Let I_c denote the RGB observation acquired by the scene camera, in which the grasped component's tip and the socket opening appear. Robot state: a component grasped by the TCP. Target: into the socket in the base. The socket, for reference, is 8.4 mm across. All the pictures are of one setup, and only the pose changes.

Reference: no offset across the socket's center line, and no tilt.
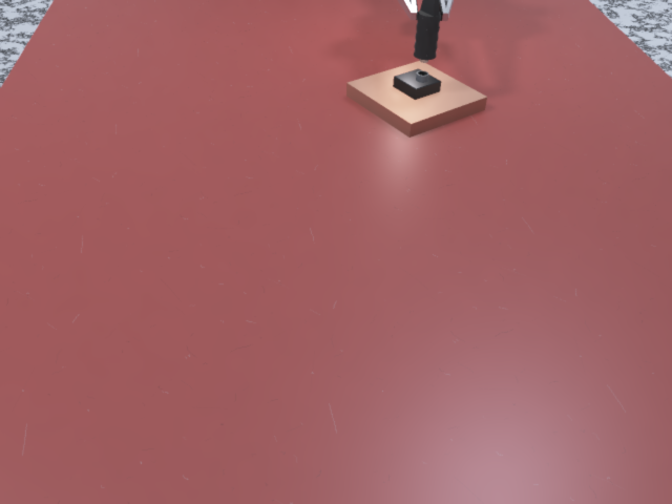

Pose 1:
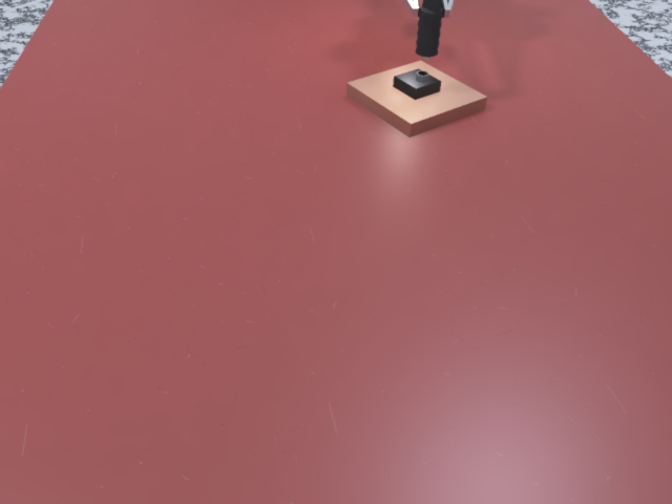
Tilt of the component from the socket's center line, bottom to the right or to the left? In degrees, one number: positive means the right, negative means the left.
0
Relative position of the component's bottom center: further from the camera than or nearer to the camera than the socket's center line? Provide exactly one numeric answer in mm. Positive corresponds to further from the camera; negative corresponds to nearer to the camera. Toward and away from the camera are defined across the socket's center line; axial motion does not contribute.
-4.0
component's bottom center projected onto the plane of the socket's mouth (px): (424,75)

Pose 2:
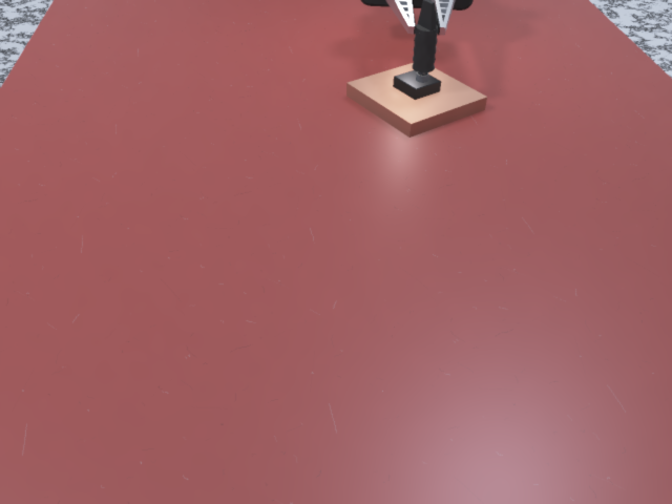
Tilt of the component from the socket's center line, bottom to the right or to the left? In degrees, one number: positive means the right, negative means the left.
1
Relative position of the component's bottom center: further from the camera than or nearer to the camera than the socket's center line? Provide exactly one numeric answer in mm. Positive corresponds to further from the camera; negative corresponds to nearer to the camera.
0.0
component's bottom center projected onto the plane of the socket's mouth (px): (422,73)

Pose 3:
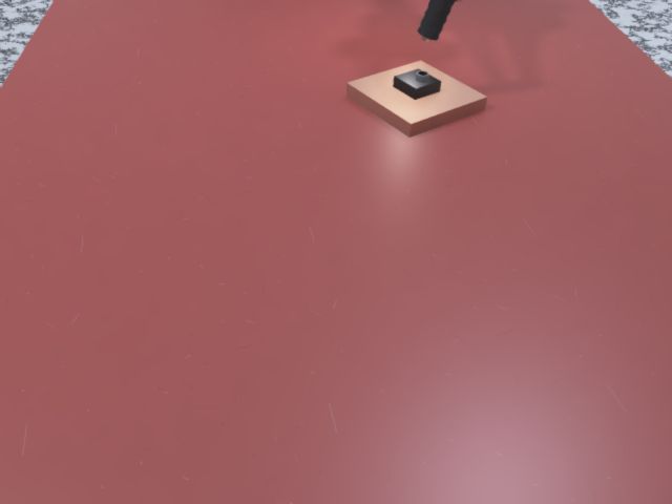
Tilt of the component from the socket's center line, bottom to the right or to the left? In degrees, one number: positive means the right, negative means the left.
-17
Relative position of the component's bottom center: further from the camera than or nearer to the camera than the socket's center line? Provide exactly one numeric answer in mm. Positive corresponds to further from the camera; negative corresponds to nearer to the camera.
8.5
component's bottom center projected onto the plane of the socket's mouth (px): (422,69)
